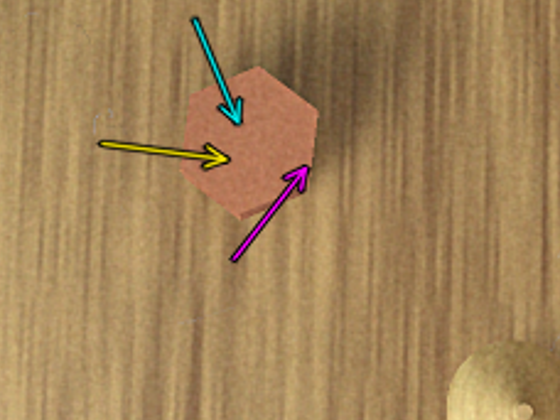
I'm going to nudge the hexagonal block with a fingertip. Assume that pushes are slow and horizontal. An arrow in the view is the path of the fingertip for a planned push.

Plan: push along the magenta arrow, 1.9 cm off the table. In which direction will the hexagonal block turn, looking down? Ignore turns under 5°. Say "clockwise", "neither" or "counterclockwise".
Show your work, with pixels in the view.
The push goes from (233, 259) to (305, 168).
In the view, it goes mostly up.
The center of mass is at (249, 145).
The push's line passes right of the center of mass.
Pushing up, right of the center of mass, turns it counterclockwise.
Answer: counterclockwise
